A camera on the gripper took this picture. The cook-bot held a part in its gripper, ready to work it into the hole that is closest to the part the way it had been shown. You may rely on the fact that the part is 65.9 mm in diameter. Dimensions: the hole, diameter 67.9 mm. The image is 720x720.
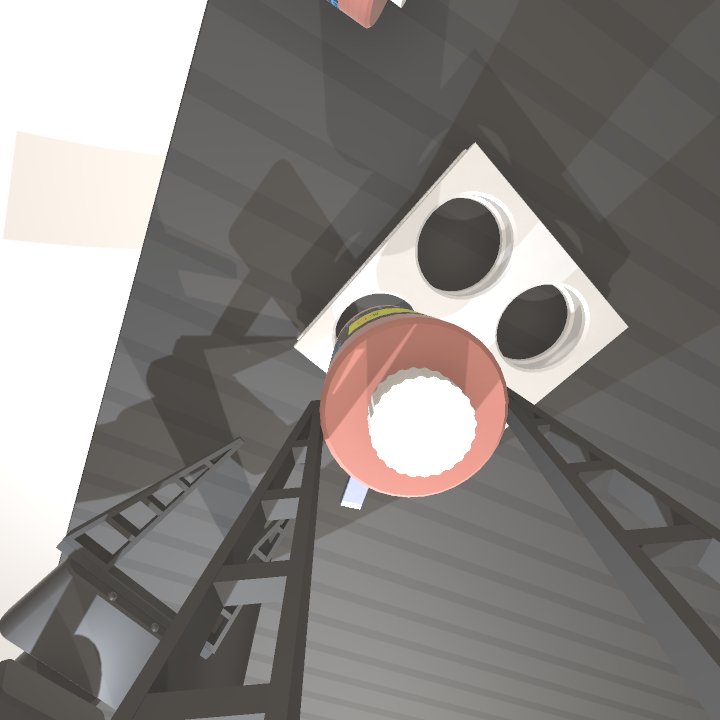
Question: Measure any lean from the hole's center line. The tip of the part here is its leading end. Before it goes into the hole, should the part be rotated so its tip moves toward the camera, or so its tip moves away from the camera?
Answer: It should be rotated so its tip moves toward the camera.

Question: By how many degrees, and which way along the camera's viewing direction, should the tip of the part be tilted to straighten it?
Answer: 9.4° toward the camera

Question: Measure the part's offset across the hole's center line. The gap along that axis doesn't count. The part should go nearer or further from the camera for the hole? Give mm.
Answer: Further, 2.1 mm.
